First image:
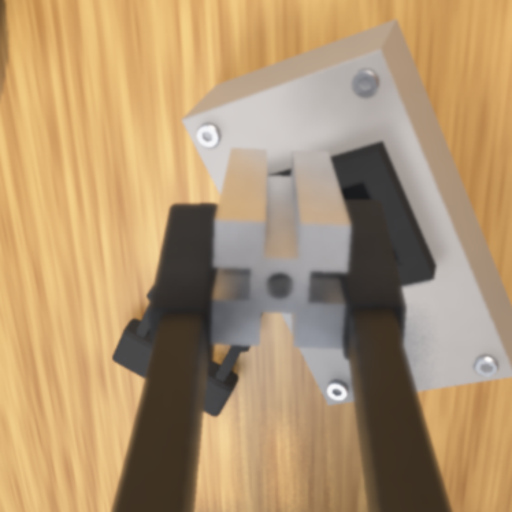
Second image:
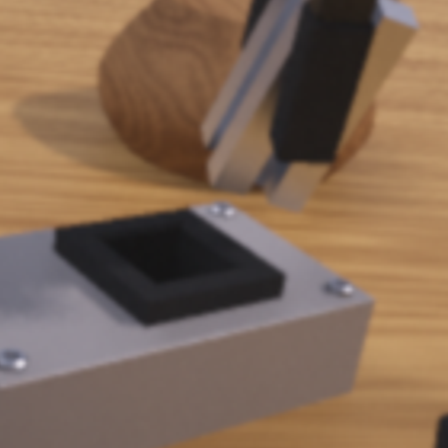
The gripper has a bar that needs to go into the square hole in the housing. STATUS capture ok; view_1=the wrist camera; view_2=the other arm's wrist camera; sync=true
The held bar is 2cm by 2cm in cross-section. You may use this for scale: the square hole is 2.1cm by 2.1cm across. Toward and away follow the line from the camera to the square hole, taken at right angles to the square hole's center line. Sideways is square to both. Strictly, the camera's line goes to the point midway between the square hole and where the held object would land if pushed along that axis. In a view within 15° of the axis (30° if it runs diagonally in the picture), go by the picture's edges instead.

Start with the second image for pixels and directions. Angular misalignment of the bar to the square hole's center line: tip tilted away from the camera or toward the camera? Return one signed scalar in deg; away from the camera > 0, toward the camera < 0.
+13
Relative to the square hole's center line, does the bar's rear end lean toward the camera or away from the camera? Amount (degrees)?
Toward, 13 deg
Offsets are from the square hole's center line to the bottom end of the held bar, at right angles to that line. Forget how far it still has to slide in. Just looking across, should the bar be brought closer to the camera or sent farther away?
closer
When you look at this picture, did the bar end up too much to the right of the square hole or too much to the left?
right
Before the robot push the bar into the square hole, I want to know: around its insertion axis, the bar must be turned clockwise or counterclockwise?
Counterclockwise
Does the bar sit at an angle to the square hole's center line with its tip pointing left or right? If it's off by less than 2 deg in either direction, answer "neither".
Left
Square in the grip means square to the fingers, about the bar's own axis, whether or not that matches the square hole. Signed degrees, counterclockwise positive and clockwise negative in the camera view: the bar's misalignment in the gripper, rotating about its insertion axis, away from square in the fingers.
-4°
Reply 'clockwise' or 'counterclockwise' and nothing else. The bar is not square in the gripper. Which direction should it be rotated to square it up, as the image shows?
counterclockwise
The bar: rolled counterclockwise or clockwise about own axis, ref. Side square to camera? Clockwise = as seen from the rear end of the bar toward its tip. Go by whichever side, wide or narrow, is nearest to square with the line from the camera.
Counterclockwise
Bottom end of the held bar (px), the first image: (277, 196)
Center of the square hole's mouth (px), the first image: (338, 234)
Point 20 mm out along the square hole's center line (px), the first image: (318, 284)
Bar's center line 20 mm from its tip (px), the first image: (278, 228)
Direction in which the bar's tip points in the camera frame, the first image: [-0.03, -0.23, 0.97]
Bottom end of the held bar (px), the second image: (249, 169)
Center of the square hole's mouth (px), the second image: (170, 250)
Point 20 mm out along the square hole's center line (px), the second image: (185, 158)
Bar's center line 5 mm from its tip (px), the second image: (260, 151)
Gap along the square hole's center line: 14.6 mm
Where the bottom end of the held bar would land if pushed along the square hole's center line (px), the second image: (237, 233)
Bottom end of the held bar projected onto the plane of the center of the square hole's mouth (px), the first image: (295, 165)
